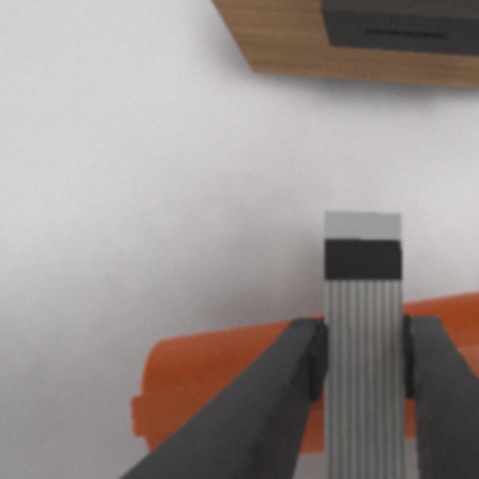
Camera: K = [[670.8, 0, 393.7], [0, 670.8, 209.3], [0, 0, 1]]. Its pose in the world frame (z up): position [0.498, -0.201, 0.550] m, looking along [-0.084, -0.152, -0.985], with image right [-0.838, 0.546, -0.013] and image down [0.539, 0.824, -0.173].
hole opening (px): [404, 34]
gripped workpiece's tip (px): [363, 212]
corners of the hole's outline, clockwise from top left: [364, 30], [445, 35], [444, 38], [364, 33]
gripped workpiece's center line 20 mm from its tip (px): [364, 351]
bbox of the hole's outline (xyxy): [364, 30, 445, 38]
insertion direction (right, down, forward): [0.08, -0.98, 0.17]
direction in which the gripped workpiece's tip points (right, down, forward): [-0.02, -0.99, 0.17]
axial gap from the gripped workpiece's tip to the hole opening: 28.0 mm
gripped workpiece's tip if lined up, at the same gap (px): [390, 213]
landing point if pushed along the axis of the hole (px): [379, 33]
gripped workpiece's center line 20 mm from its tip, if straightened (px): [351, 351]

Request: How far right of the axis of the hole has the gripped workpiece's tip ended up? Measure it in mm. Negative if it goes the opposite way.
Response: -4.0

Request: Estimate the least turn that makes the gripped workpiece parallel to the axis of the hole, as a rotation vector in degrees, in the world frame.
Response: [0, 0, -5]

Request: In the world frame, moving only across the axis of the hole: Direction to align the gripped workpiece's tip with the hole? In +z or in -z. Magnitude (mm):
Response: 0.2 mm +z

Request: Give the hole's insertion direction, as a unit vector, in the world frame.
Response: [-0.61, -0.79, 0.00]

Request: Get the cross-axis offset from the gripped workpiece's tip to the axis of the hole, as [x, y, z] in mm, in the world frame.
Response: [-3.2, 2.4, 0.2]

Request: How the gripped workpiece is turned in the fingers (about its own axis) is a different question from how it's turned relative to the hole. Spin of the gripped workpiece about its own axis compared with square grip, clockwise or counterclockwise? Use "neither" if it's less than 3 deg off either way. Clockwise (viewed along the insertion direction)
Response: clockwise

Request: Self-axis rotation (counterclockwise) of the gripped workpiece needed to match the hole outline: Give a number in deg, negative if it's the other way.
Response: 21

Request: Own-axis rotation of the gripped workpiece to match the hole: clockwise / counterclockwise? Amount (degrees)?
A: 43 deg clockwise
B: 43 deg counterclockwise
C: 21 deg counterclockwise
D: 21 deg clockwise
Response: C

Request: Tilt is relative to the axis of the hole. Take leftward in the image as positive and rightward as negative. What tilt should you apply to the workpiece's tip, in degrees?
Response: -5°

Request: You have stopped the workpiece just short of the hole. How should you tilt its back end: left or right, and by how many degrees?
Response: Left, 5°
